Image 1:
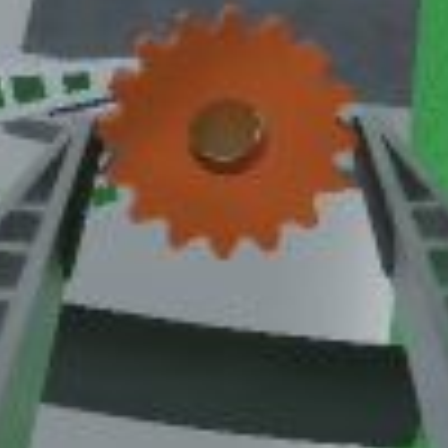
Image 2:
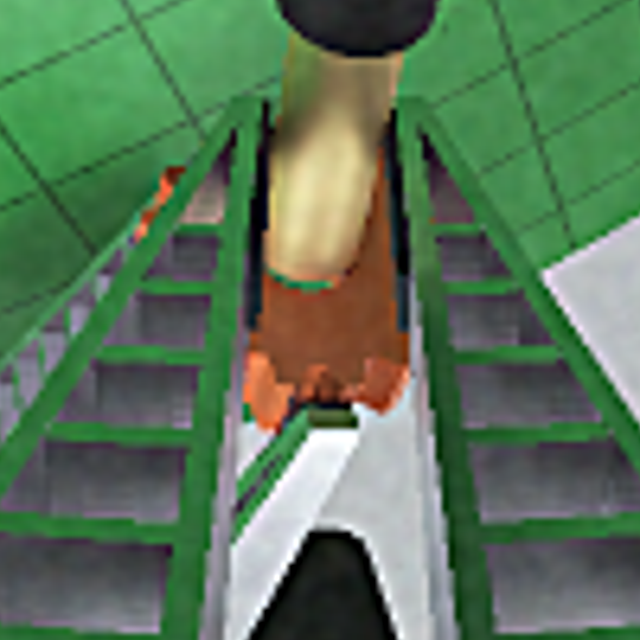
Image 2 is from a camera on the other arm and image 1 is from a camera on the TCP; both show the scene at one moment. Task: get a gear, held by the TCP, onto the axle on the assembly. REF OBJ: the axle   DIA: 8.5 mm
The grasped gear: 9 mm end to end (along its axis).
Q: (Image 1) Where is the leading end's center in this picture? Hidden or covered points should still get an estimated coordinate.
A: (224, 123)
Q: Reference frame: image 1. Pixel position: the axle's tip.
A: (223, 122)
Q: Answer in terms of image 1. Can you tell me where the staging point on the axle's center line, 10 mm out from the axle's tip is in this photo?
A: (226, 132)
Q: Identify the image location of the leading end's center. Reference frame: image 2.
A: (305, 248)
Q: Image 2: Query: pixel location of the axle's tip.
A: (307, 242)
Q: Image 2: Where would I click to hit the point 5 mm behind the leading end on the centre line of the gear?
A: (295, 278)
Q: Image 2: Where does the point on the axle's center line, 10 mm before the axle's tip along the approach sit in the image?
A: (295, 301)
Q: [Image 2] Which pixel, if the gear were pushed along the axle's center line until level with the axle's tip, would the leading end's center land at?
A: (306, 241)
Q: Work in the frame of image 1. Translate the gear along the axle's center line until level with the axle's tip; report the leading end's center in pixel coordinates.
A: (224, 122)
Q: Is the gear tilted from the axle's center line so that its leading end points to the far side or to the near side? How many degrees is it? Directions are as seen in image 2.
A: 1° to the far side
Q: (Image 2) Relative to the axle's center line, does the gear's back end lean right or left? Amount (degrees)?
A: 4° left
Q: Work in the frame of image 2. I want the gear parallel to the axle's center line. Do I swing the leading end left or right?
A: left
